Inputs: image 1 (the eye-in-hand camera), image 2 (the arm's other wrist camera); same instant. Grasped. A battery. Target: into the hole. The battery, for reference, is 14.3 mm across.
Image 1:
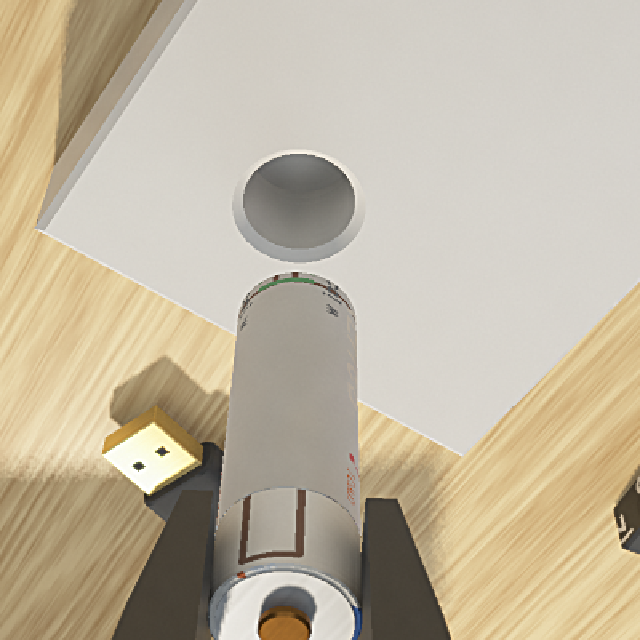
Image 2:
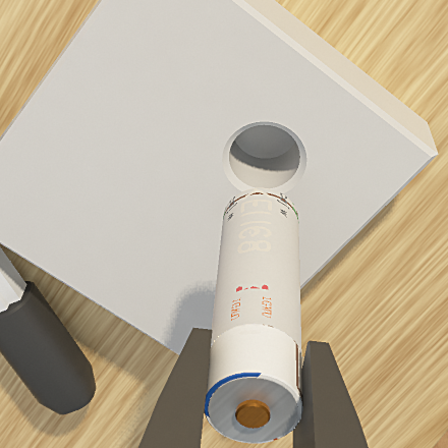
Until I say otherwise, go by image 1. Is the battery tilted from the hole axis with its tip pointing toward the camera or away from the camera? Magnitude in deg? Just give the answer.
Away, 3°

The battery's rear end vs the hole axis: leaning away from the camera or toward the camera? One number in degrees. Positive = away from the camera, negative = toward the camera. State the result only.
-3

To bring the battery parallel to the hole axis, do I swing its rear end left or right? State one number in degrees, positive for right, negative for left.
0
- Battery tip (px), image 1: [297, 320]
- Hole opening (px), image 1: [298, 207]
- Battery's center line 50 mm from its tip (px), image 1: [284, 623]
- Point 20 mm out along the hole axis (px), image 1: [295, 294]
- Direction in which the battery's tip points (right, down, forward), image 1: [0.04, -0.55, 0.83]
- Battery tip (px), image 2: [260, 218]
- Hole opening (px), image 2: [264, 160]
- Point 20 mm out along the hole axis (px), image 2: [263, 206]
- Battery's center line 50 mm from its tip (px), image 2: [253, 410]
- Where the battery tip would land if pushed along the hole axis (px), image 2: [262, 159]
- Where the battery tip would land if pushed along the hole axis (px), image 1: [301, 208]

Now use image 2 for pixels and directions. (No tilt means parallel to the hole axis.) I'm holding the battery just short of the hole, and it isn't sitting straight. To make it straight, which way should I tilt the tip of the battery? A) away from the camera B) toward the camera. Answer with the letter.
A

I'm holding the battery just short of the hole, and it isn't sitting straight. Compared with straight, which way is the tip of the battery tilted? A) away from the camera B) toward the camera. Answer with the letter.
B
